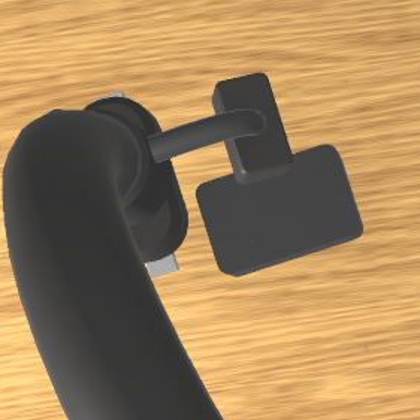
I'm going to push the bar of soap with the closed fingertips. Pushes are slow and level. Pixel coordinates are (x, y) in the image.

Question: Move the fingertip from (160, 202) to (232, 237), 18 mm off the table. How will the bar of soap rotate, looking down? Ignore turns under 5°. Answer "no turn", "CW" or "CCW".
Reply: CCW
